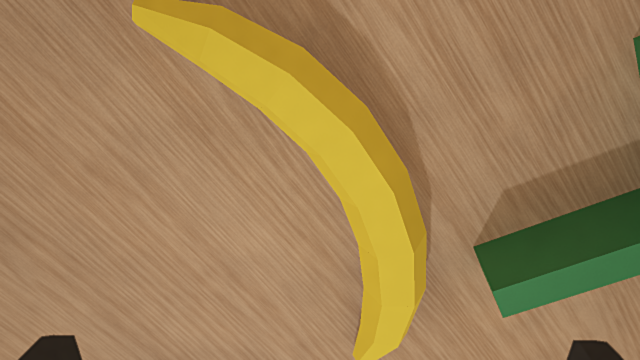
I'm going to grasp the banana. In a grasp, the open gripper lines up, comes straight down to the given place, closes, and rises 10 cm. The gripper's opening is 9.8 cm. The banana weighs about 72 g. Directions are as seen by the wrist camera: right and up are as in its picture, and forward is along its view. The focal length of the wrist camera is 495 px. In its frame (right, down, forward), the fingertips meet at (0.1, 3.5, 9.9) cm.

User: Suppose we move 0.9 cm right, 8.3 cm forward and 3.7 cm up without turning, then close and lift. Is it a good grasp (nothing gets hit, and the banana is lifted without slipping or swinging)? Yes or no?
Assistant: No

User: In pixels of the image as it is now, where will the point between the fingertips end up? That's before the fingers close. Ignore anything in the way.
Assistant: (346, 174)
